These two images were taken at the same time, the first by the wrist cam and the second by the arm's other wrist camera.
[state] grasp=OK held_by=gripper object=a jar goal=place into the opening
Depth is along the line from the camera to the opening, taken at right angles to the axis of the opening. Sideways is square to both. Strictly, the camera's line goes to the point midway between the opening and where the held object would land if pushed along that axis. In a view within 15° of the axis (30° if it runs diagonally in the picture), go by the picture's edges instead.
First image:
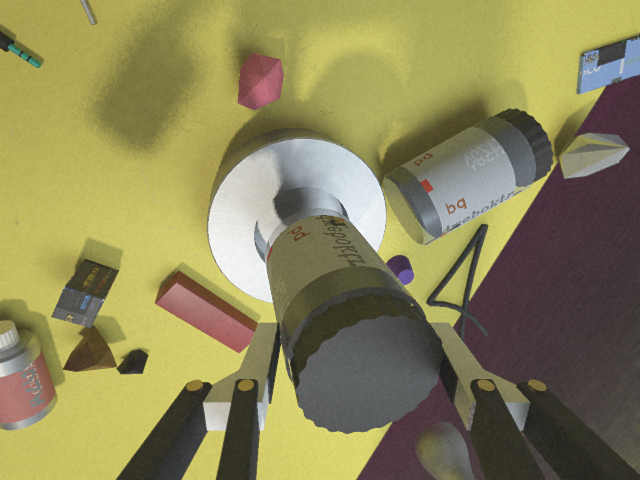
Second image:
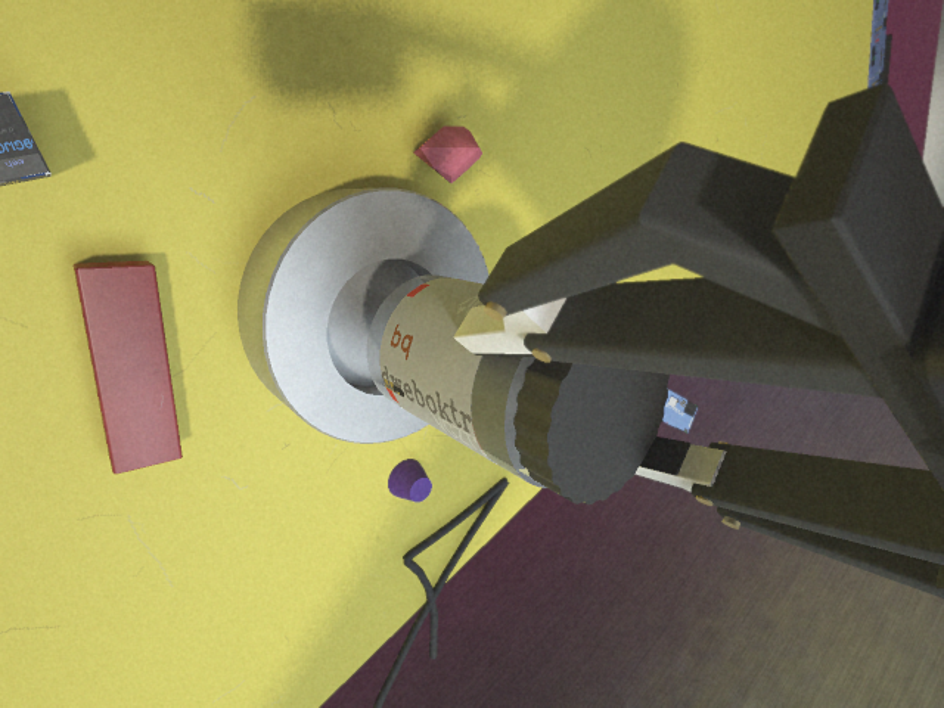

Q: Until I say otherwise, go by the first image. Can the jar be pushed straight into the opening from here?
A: Yes. It's lined up and straight, so guide it straight in.
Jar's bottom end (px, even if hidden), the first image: (313, 252)
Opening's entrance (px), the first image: (303, 234)
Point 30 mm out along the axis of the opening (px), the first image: (313, 256)
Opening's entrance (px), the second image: (393, 329)
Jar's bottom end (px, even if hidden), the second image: (425, 342)
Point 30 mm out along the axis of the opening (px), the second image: (430, 343)
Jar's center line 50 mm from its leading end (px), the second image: (507, 373)
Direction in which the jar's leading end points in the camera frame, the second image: [-0.62, -0.23, 0.75]
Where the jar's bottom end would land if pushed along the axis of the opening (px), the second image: (394, 330)
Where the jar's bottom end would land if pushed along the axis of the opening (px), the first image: (304, 234)
